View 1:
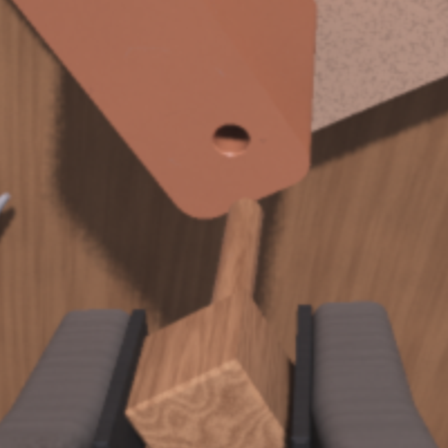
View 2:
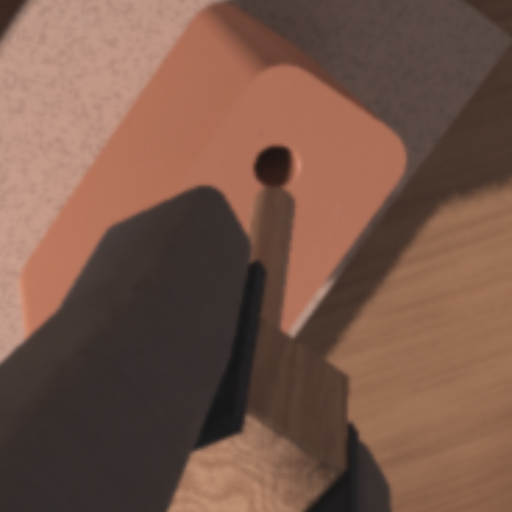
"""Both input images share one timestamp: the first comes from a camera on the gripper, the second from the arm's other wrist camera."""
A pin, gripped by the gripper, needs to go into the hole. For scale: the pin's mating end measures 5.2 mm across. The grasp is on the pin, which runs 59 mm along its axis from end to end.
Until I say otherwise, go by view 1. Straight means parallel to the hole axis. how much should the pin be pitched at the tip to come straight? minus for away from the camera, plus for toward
+16°
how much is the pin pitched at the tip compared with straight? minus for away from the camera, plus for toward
-16°
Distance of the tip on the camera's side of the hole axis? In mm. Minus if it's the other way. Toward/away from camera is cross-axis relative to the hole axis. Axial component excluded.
+4.4
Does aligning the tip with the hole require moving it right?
no
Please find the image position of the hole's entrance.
(231, 140)
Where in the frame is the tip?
(245, 214)
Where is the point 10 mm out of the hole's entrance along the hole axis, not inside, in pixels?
(226, 176)
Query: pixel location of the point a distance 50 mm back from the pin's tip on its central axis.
(218, 392)
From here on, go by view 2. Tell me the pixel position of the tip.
(274, 205)
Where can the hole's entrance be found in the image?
(277, 166)
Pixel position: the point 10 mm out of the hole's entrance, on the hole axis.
(292, 187)
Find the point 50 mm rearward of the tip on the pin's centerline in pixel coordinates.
(239, 426)
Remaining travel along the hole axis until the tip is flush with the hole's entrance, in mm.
24.5 mm
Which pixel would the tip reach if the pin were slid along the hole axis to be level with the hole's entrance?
(238, 153)
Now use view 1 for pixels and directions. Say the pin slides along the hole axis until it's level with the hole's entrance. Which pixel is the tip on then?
(256, 121)
